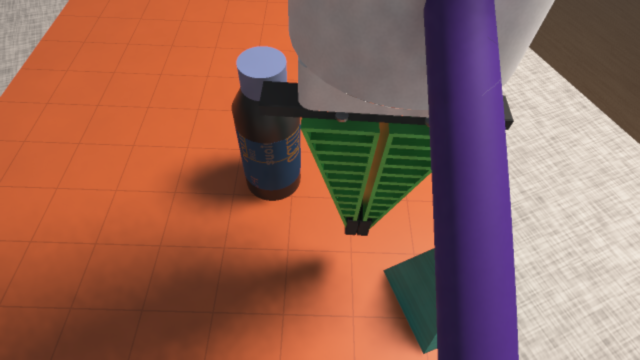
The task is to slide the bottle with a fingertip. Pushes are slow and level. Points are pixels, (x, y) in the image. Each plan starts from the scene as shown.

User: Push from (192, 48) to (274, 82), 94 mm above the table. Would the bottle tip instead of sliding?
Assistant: Yes.

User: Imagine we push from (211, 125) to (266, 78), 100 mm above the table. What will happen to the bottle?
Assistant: It starts to tip over.
